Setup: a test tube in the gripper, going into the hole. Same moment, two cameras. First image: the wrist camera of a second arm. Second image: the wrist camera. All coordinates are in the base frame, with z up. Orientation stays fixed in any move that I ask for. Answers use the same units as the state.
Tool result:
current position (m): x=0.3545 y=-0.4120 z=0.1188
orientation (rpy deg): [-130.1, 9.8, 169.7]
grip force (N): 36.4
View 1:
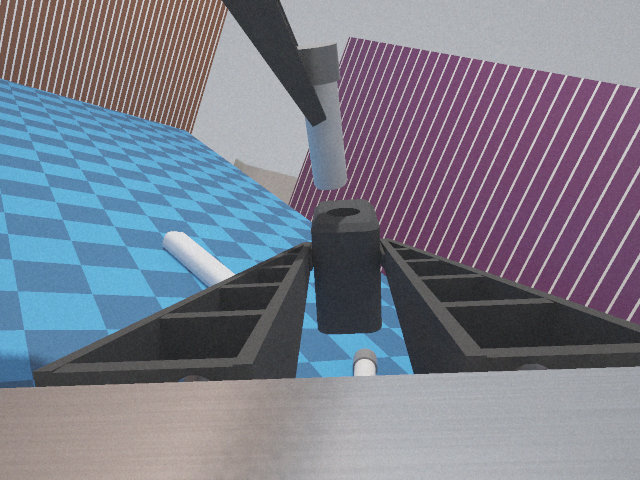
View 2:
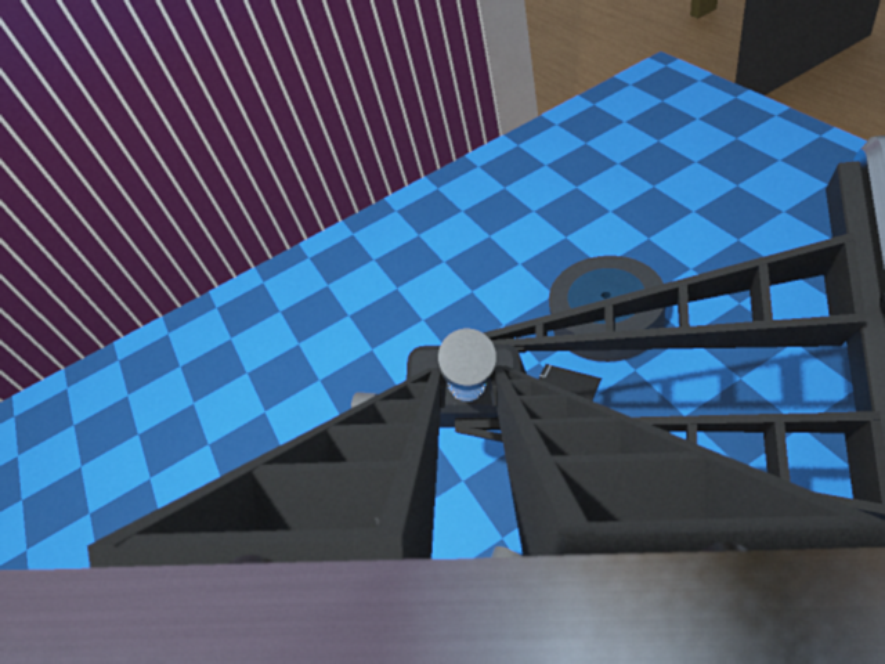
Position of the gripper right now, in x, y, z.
x=0.3545 y=-0.4120 z=0.1188
